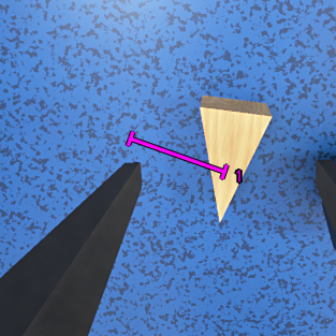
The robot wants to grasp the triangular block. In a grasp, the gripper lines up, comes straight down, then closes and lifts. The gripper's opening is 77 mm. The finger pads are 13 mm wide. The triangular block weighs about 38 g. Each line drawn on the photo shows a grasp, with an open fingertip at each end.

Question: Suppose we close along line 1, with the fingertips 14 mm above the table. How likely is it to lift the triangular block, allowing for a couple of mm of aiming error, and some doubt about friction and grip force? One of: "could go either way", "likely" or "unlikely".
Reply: unlikely
